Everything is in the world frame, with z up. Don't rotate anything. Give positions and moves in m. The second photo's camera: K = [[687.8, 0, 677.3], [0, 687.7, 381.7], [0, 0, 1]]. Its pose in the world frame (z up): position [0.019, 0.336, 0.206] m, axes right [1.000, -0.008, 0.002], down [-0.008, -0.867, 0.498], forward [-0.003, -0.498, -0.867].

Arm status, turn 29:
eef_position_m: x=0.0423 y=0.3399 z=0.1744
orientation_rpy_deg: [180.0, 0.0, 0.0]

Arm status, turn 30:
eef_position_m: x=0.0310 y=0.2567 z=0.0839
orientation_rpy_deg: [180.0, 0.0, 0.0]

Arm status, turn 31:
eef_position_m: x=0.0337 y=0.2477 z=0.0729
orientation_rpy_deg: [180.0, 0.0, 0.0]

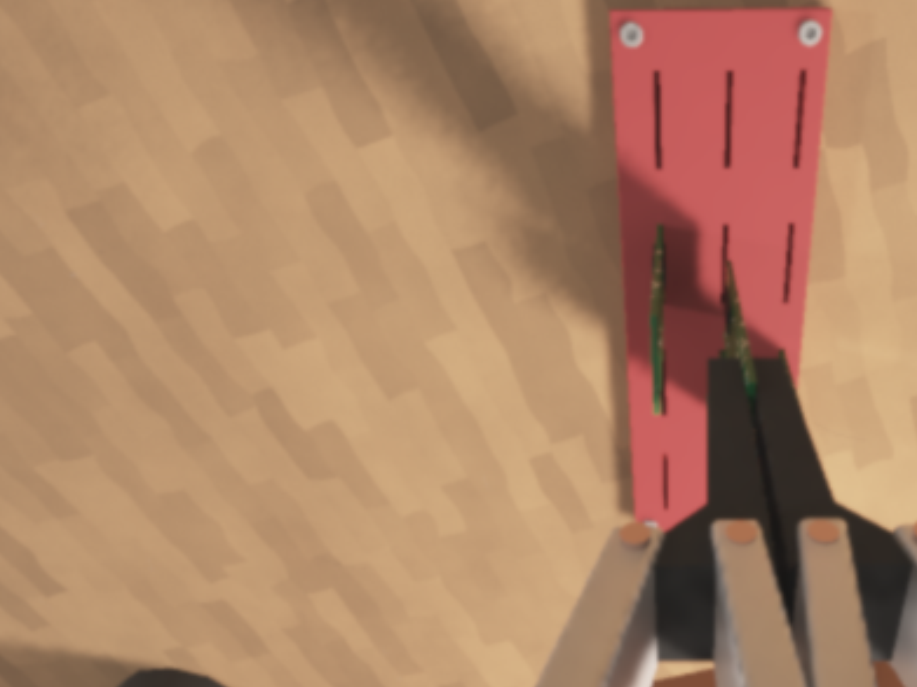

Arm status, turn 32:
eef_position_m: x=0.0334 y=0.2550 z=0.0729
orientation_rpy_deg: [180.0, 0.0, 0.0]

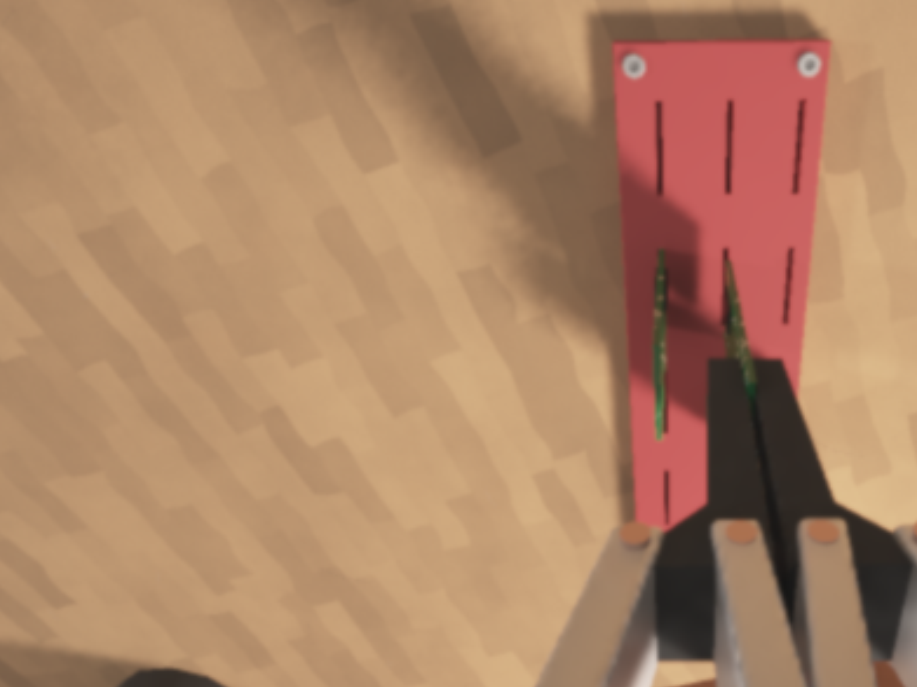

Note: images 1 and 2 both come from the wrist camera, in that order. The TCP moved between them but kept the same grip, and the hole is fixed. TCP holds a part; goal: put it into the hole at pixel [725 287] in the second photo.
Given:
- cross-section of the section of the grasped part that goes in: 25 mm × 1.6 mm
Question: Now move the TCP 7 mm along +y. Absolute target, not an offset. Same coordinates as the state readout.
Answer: x=0.0334 y=0.2620 z=0.0729
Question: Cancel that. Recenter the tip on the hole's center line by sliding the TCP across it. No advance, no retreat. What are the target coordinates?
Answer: x=0.0333 y=0.2549 z=0.0729
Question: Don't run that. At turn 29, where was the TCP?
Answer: x=0.0423 y=0.3399 z=0.1744
